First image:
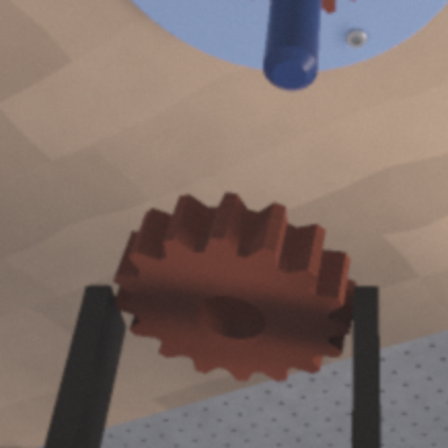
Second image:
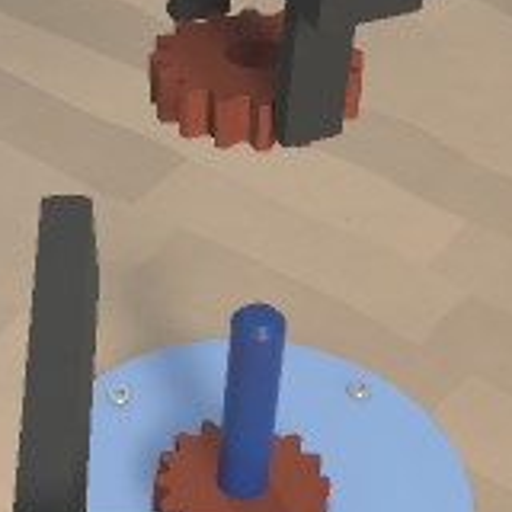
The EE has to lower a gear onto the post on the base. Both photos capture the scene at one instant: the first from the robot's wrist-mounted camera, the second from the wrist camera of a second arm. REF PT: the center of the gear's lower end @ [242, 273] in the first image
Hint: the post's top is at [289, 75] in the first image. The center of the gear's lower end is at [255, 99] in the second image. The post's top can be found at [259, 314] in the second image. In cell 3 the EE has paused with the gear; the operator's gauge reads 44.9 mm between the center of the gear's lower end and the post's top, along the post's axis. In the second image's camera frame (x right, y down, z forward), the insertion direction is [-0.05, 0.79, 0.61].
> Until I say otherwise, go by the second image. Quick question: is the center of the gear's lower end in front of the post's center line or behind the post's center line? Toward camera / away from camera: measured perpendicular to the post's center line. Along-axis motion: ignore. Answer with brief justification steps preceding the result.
The second image: leading end at [255, 99], post at [259, 314]
The first image: leading end at [242, 273], post at [289, 75]
Let g be the gap along the axis, d the offset away from the second image's camera, and s the offset to the right in the second image
s ≈ -4.5 mm
In the second image it looks 35.6 mm out along the axis: 0.75 g + 0.66 d + 0.01 s = 35.6
In the first image it looks -4.6 mm across the axis (right is positive): -0.92 d + 0.4 s = -4.6
Solving: g = 44.8 mm, d = 3.0 mm
So: behind

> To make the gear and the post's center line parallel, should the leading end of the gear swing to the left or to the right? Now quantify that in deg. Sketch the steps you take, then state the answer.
Leading end at [255, 99]
10 mm back along its center line: [256, 45]
If it were straight, that would be at [259, 48]
The difference has a component of 3.5 px to the left
At about 6.11 px/mm, that's 3.5 / 6.11 = 0.6 mm
Its tail end leans asin(0.6 / 10) = 3° that way, so its leading end points to the right
So: left, 3°

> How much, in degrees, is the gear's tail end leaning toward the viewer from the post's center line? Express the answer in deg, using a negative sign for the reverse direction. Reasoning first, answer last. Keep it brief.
Leading end at [255, 99]
10 mm back along its center line: [256, 45]
If it were straight, that would be at [259, 48]
The difference has a component of 3.1 px away from the viewer
At about 3.29 px/mm, that's 3.1 / 3.29 = 0.9 mm
Its tail end leans asin(0.9 / 10) = 5° that way, so its leading end points toward the viewer
So: -5

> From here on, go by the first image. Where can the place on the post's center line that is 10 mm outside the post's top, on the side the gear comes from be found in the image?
[286, 111]

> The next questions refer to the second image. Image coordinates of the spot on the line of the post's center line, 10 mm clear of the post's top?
[264, 272]

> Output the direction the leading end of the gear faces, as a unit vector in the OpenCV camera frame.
[-0.01, 0.85, 0.53]

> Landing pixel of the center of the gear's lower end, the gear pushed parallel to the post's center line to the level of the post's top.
[236, 300]

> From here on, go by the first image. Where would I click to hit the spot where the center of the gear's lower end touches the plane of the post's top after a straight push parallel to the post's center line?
[264, 86]

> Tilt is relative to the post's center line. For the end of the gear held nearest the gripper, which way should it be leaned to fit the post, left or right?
right
